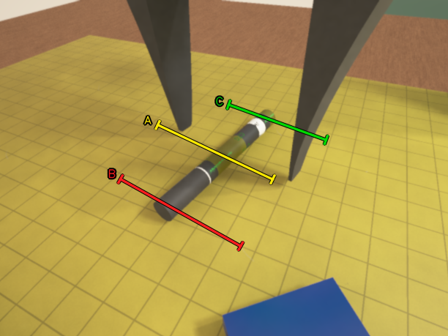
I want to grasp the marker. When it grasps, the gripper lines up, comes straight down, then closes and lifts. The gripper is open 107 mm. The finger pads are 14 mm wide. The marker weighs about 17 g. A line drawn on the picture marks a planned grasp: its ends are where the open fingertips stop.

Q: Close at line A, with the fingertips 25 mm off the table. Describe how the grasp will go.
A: The fingers miss it, and close on air.
